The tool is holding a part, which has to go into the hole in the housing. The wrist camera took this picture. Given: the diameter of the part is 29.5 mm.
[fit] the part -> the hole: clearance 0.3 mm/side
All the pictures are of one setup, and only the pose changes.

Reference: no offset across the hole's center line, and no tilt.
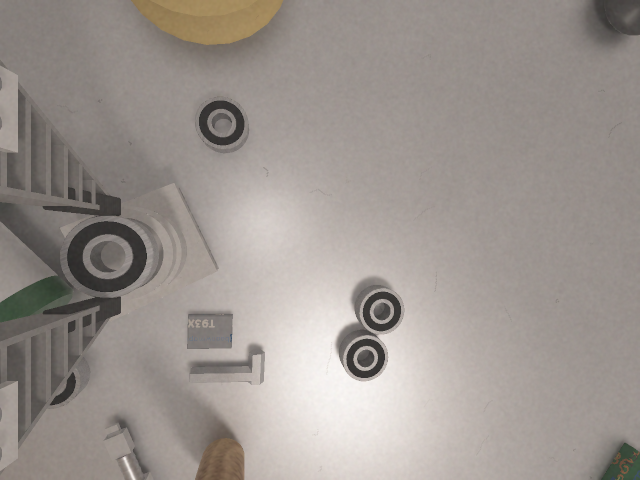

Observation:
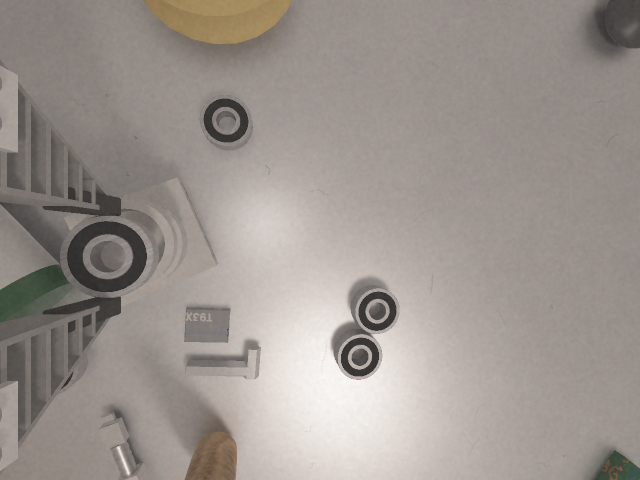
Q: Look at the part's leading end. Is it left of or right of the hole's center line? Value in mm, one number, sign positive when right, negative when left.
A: 0
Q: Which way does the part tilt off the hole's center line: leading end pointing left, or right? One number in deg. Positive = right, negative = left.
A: 0
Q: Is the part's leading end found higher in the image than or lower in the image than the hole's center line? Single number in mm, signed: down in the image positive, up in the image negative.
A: 4
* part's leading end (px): [117, 255]
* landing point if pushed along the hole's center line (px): [126, 254]

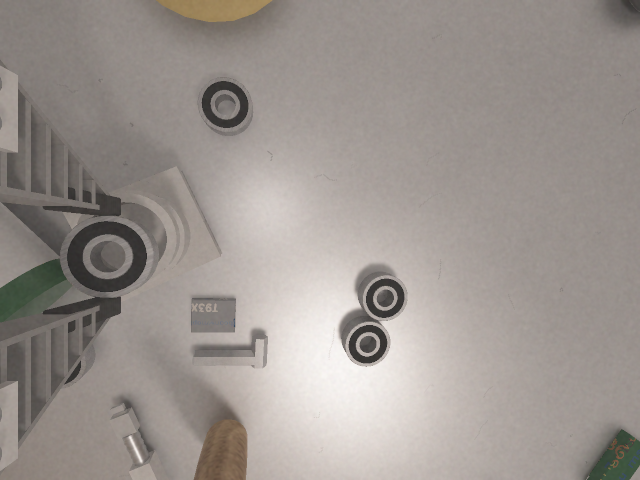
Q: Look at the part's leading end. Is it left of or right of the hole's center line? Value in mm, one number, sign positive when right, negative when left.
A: -2
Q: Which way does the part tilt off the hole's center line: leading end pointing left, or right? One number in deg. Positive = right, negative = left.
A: 0
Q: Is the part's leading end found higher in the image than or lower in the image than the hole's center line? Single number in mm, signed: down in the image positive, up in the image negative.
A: 6
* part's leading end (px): [117, 255]
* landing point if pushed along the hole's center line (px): [123, 253]

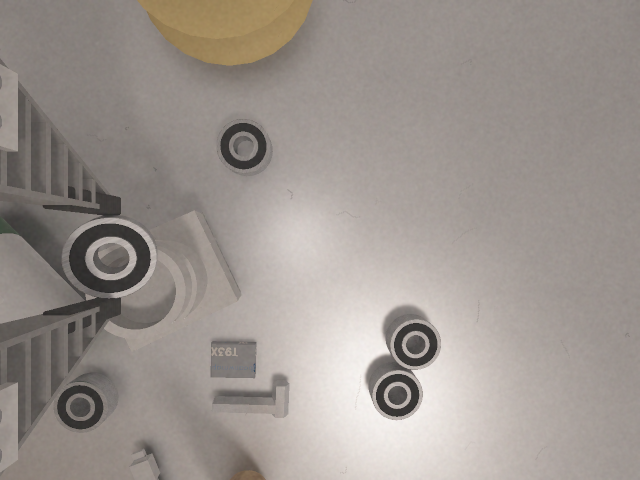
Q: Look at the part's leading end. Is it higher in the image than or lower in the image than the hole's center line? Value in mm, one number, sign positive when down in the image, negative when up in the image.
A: -17
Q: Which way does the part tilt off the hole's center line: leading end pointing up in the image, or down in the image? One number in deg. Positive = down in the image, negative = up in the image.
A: -11
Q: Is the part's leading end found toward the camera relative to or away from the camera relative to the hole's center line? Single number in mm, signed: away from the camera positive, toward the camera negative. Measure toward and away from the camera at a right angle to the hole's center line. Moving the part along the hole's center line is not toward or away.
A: 3
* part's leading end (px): [115, 253]
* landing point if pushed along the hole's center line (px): [120, 252]

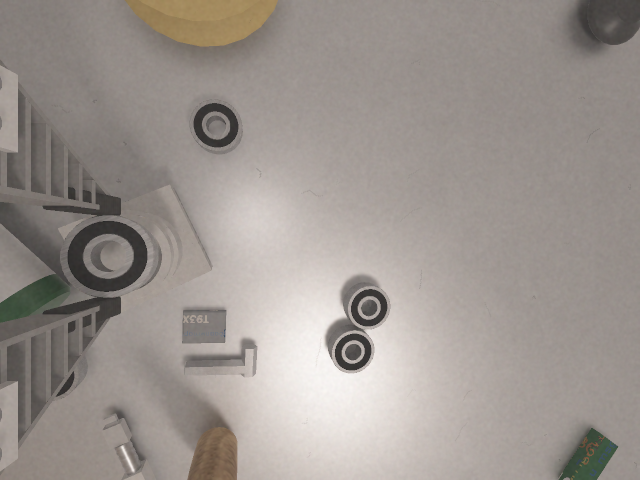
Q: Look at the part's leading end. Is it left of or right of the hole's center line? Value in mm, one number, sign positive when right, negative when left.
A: 1
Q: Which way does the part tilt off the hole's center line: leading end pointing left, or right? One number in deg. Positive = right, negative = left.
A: 0
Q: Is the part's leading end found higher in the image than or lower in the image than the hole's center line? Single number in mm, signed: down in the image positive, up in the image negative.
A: -2
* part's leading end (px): [116, 255]
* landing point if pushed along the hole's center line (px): [126, 252]

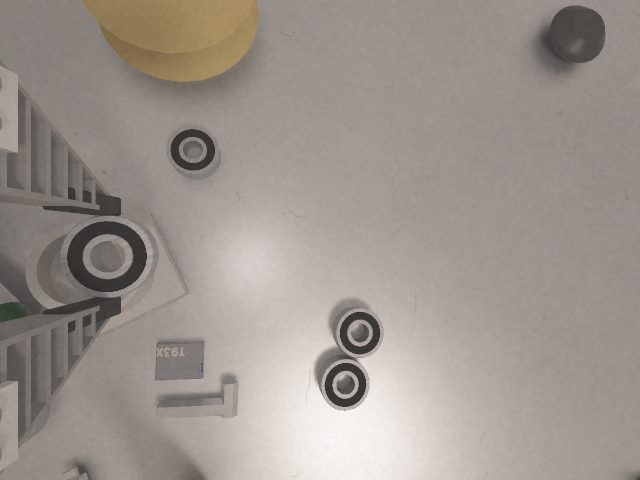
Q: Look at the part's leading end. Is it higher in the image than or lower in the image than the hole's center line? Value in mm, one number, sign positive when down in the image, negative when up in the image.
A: -8
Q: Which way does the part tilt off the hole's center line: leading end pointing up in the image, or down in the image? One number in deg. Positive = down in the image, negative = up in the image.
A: -8
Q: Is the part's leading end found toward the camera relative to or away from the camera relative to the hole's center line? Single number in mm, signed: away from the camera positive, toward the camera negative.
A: -14
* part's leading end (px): [117, 255]
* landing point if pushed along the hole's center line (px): [125, 258]

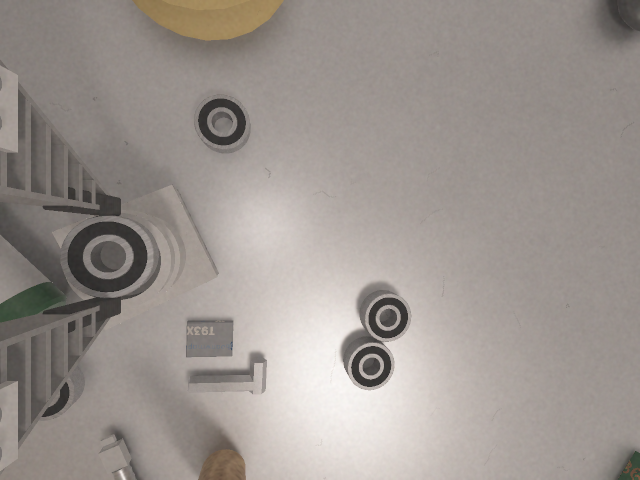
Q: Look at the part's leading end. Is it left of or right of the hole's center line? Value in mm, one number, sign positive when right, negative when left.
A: 0
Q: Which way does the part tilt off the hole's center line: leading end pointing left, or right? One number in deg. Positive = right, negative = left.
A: -1
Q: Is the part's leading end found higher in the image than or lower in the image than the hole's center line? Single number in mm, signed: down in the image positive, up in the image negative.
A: -2
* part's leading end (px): [117, 255]
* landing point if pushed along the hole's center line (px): [117, 255]

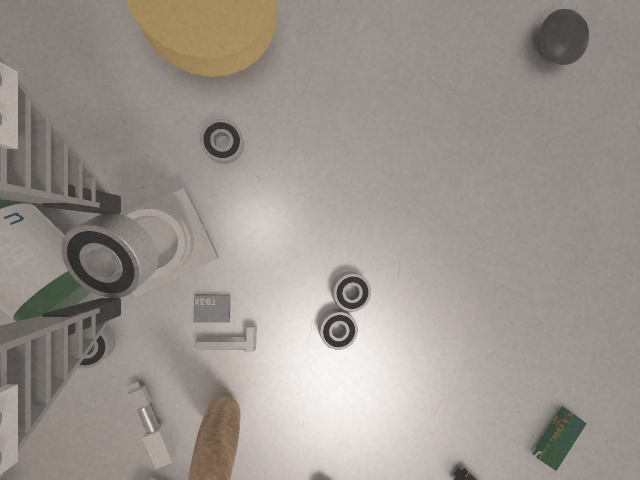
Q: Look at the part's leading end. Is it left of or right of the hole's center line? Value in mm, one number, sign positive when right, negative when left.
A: 2
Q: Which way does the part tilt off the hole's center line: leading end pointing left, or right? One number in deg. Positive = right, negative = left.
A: 21
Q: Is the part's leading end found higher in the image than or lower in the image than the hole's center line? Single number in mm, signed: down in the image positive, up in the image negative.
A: 2
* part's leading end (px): [121, 249]
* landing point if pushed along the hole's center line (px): [152, 246]
